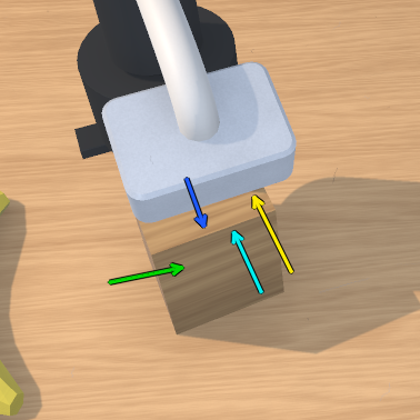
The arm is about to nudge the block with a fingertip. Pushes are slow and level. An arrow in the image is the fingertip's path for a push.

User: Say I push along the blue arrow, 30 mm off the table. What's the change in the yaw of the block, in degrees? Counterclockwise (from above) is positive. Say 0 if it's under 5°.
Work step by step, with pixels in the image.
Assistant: The push goes from (186, 179) to (203, 225).
In the image, it goes mostly down.
The center of mass is at (206, 235). Projected to the push's height, it's at (208, 241).
The push's line passes through the center of mass.
Pushing down, through the center of mass, slides it with almost no turn.
Answer: 0
